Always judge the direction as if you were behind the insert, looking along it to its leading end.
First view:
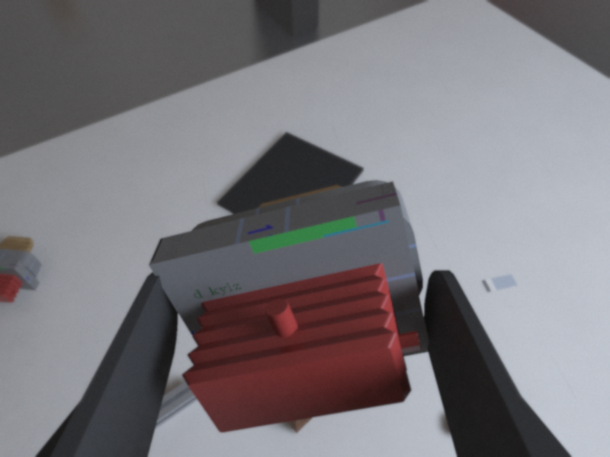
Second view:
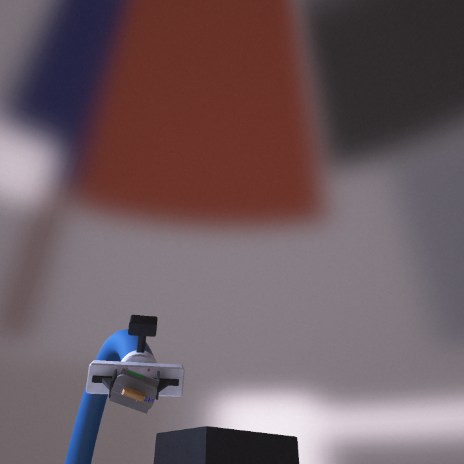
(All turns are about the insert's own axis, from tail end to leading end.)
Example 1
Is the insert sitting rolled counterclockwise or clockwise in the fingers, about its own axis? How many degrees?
16° counterclockwise
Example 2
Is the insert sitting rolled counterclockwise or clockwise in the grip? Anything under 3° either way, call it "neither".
counterclockwise
